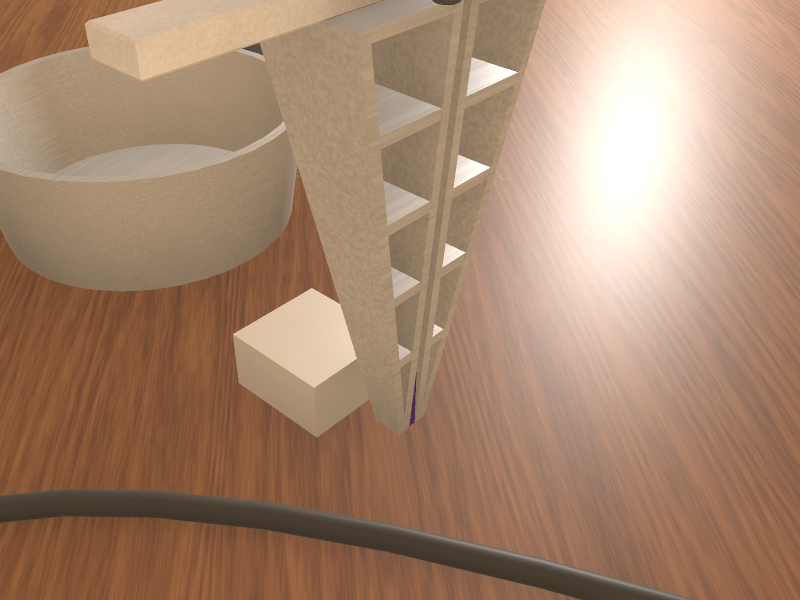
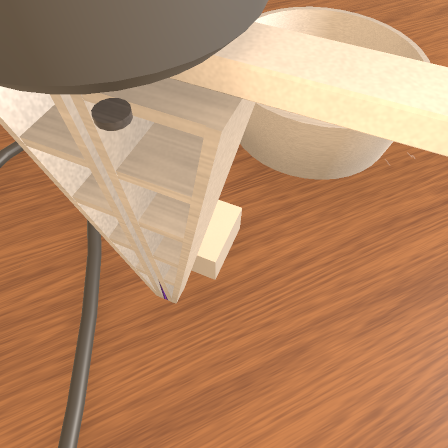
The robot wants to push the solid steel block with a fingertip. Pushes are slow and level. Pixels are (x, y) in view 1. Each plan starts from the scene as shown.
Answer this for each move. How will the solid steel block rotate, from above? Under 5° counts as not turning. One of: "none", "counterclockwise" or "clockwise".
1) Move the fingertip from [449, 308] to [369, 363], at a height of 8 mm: clockwise
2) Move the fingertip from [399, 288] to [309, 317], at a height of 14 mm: counterclockwise
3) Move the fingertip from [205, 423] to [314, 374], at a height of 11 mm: counterclockwise
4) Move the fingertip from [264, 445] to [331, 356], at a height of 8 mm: counterclockwise
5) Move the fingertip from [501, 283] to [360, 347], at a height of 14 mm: clockwise
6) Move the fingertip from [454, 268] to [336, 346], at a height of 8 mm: none
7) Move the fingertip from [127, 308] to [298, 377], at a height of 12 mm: counterclockwise
